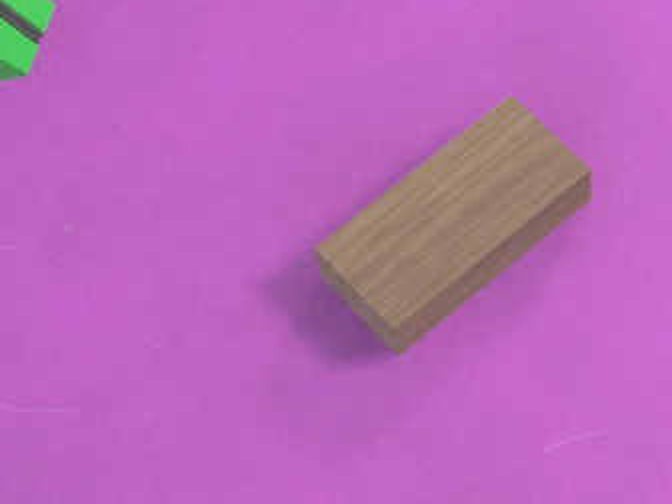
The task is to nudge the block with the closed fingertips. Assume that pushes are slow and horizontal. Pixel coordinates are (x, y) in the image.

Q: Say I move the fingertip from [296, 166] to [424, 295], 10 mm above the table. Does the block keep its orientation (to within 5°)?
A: No
